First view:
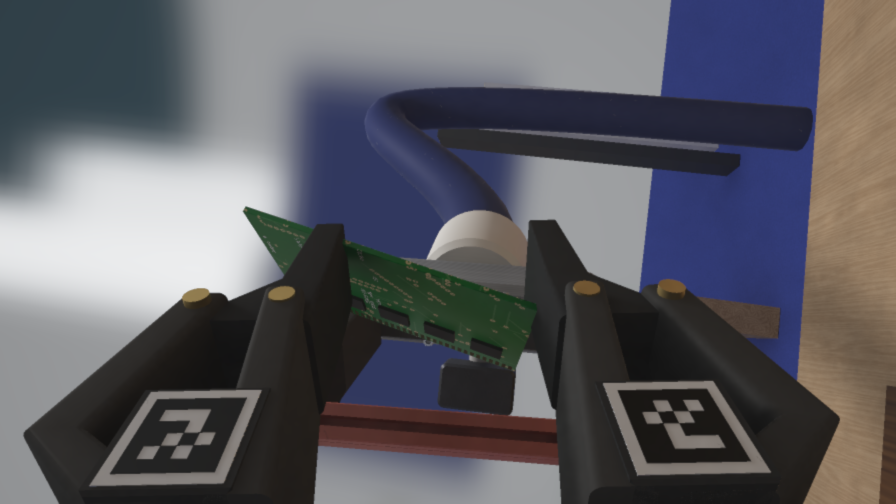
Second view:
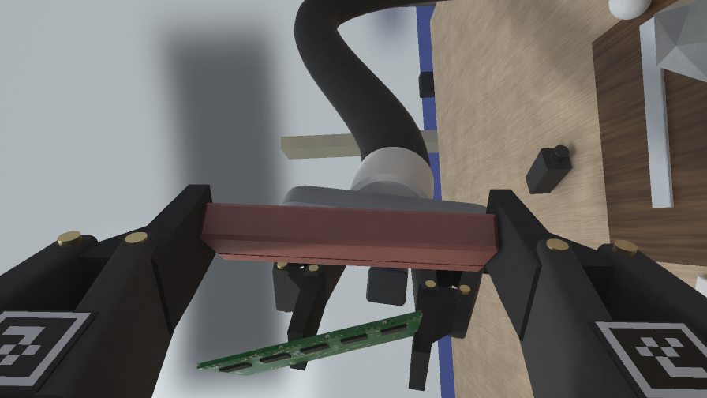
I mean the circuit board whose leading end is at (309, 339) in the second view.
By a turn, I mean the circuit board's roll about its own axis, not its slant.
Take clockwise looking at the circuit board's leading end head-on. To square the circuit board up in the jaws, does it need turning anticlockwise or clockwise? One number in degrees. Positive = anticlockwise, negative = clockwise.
-21.5
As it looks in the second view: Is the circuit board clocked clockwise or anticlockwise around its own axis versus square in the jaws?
Anticlockwise
